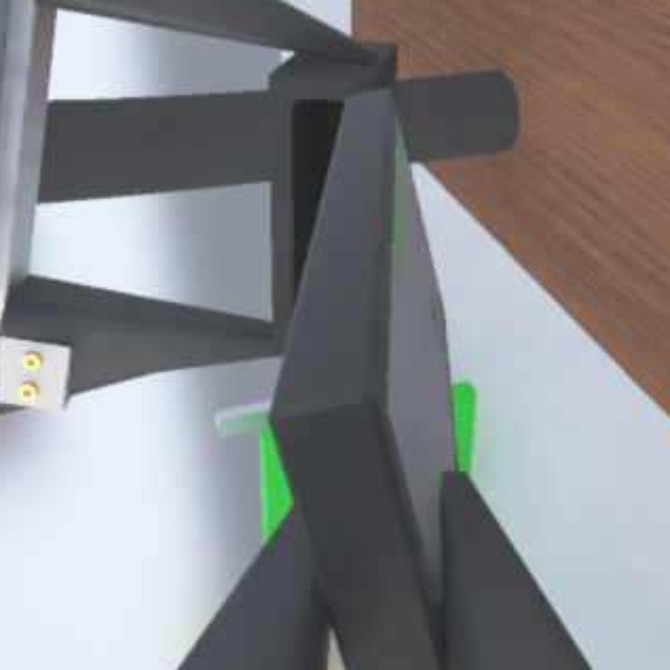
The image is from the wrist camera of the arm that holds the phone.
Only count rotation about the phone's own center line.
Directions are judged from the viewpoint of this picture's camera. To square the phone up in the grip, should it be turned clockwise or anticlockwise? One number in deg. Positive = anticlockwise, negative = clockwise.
-14.1
